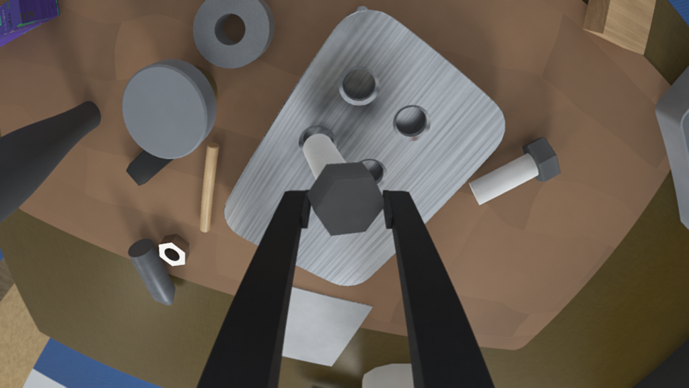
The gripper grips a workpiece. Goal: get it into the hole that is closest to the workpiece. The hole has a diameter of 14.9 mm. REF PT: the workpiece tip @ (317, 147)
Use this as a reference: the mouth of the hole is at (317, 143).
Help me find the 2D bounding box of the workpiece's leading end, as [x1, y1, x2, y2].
[303, 133, 332, 161]

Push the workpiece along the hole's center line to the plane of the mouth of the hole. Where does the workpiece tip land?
(319, 141)

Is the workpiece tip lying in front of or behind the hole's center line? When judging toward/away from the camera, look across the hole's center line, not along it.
in front

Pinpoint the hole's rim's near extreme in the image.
(320, 128)

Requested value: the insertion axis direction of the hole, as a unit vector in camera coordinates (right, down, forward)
[0.01, -0.53, 0.85]

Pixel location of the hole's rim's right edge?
(333, 146)

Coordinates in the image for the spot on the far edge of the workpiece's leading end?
(315, 161)

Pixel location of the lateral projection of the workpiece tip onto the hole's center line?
(316, 149)

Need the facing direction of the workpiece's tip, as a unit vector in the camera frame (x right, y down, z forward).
[-0.29, -0.51, 0.81]

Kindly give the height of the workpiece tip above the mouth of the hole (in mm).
8 mm

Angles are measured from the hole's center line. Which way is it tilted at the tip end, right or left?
left

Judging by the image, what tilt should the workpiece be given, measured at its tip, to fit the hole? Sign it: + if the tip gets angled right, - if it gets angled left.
17°
